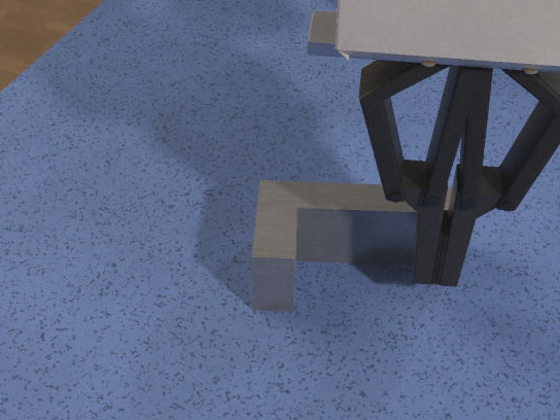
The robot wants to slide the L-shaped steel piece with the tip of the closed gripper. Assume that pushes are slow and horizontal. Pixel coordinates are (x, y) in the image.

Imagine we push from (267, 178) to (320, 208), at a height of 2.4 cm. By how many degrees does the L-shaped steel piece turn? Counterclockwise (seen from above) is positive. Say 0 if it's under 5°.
10
